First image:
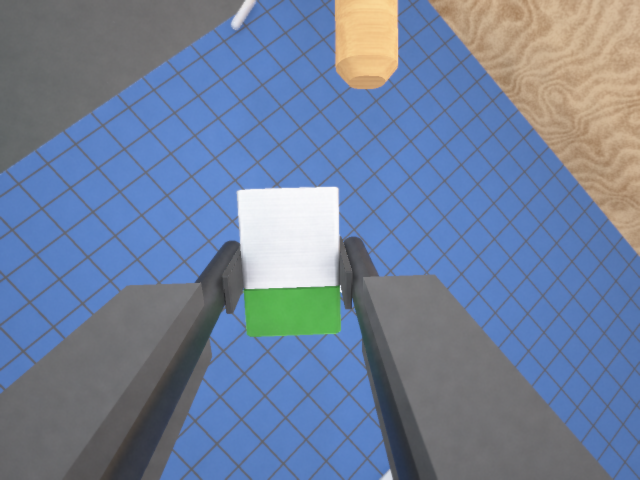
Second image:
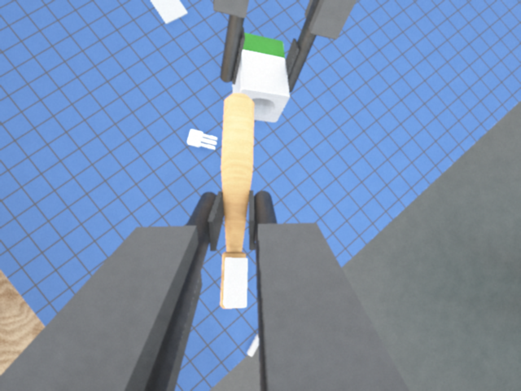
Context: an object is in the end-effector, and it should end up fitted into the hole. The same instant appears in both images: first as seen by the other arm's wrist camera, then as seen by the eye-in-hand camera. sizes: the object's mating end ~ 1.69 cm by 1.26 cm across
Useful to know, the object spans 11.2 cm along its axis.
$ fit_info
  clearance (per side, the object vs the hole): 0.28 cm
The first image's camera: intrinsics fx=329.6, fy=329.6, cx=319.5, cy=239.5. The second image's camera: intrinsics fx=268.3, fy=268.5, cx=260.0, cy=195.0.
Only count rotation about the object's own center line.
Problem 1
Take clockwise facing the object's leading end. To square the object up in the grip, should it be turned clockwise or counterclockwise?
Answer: clockwise
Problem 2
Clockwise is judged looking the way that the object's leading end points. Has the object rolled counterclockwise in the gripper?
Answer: no
